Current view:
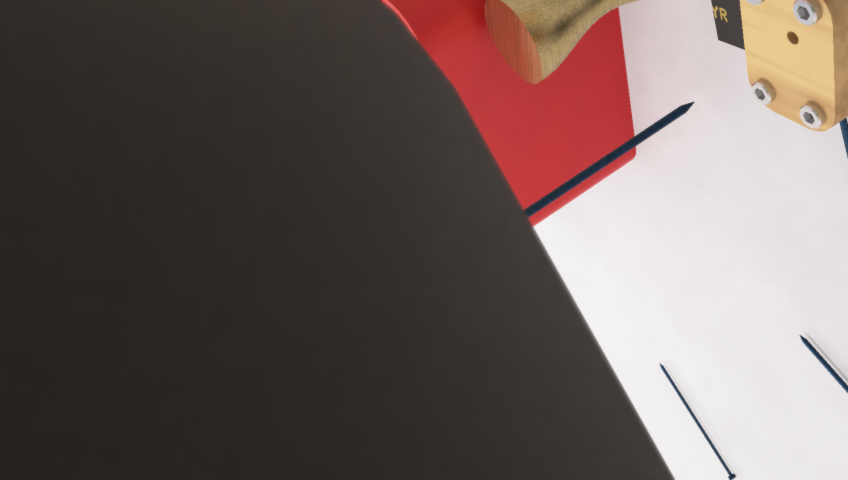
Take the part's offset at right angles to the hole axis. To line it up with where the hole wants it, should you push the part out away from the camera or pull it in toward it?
Pull in

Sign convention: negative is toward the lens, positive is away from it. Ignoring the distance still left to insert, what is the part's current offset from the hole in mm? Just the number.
1.3

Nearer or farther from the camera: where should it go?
nearer
